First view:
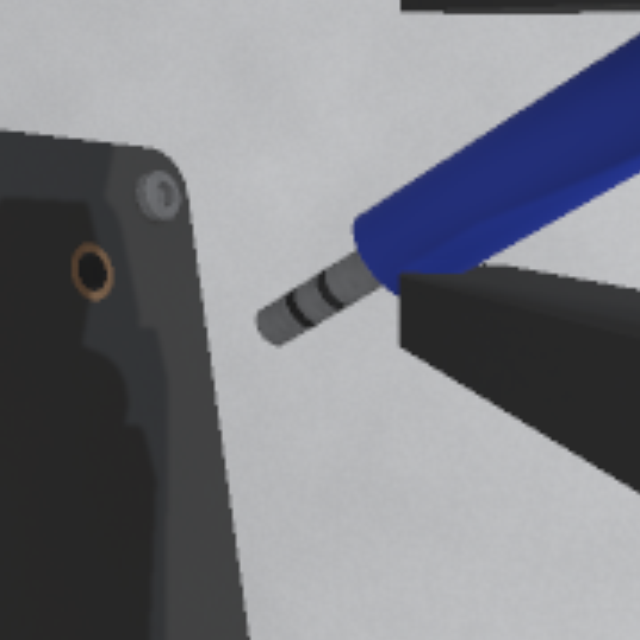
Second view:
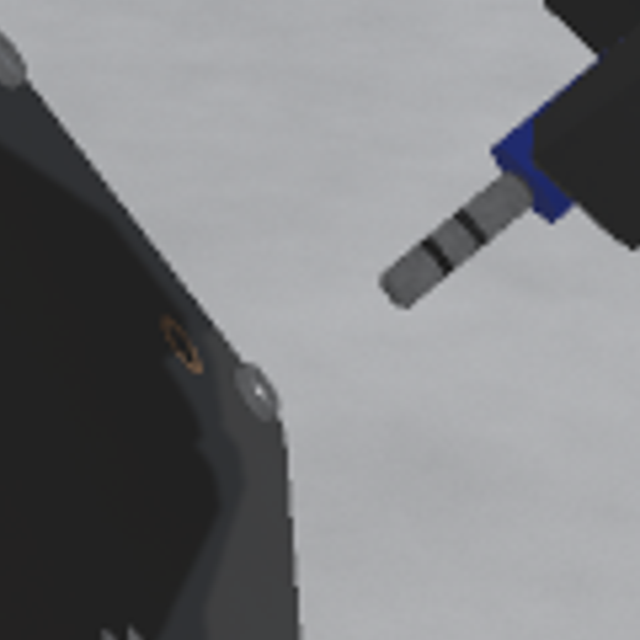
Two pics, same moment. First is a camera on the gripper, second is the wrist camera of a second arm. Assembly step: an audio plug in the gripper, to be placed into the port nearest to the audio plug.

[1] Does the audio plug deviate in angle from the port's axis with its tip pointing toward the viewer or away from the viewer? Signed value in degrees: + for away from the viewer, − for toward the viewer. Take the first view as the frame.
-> -2

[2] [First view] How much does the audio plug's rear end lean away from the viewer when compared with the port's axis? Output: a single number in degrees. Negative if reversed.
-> 2

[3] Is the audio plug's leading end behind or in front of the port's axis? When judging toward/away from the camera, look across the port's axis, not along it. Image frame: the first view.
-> Behind

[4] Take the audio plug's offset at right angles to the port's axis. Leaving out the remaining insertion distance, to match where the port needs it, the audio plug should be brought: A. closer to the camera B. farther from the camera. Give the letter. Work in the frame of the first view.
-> A
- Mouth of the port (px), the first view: (92, 271)
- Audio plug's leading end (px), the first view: (266, 330)
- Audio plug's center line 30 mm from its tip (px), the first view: (555, 154)
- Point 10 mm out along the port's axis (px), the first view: (165, 255)
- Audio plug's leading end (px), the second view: (389, 295)
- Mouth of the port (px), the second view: (181, 345)
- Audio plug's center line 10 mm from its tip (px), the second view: (485, 215)
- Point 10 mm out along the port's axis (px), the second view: (281, 281)
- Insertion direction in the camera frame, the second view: [-0.82, 0.55, 0.19]
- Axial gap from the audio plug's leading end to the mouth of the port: 17.8 mm
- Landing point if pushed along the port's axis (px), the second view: (203, 414)
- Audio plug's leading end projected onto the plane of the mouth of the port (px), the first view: (124, 349)

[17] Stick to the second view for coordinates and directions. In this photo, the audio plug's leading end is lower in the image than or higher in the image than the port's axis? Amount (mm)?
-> Lower, 5.7 mm

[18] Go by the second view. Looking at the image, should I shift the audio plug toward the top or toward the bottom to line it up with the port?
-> Shift it toward the top of the image.
